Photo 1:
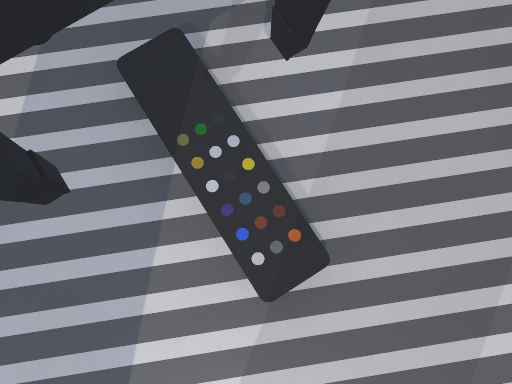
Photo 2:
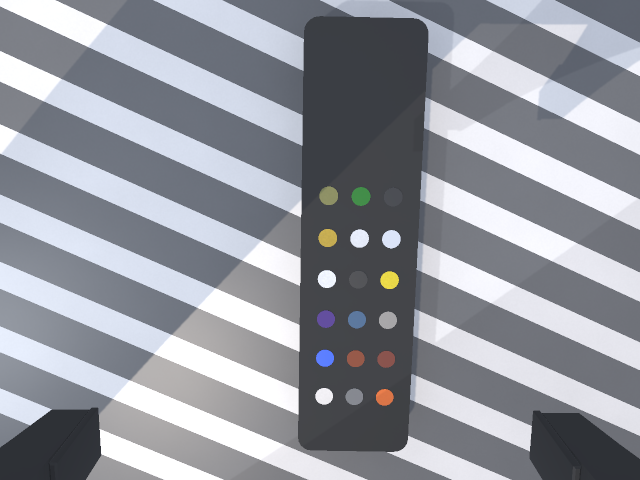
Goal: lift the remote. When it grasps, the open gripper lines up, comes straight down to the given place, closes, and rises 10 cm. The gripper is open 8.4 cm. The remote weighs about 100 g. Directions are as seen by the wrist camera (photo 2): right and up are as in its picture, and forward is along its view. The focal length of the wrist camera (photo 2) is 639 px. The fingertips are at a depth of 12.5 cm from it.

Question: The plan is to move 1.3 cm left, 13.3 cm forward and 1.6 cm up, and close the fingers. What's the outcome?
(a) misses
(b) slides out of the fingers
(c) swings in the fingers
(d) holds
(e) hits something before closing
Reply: e

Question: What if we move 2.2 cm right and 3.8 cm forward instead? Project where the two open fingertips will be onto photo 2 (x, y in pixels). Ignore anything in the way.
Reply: [238, 386] and [567, 388]
